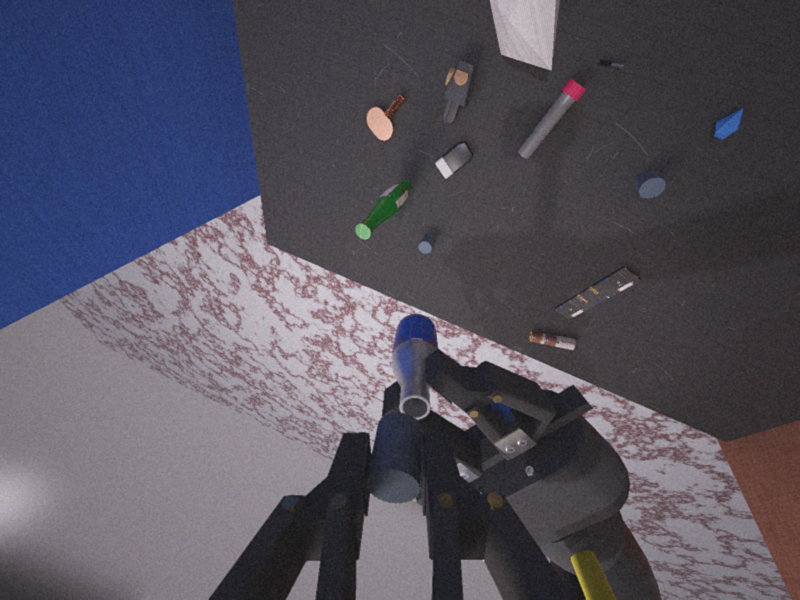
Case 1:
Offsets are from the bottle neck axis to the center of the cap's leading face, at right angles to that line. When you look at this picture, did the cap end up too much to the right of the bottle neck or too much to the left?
left
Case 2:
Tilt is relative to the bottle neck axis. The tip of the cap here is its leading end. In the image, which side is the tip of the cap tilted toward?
Right
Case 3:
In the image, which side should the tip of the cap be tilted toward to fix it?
Left
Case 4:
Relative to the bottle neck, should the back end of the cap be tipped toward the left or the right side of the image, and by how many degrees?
Toward the right side, 2 degrees
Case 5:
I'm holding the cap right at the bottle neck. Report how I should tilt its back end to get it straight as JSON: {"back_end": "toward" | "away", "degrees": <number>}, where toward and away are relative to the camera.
{"back_end": "toward", "degrees": 4}
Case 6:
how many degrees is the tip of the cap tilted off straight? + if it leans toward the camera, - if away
+4°
